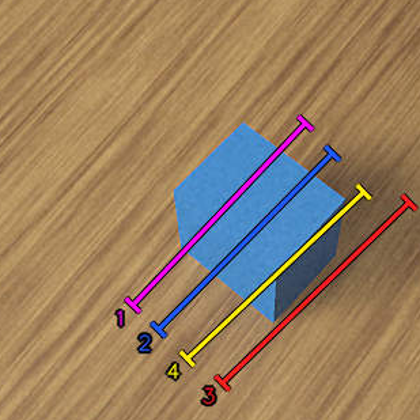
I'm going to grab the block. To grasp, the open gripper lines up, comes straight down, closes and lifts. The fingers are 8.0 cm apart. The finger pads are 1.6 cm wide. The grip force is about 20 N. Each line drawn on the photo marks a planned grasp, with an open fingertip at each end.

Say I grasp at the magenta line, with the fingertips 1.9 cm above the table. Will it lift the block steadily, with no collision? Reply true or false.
true
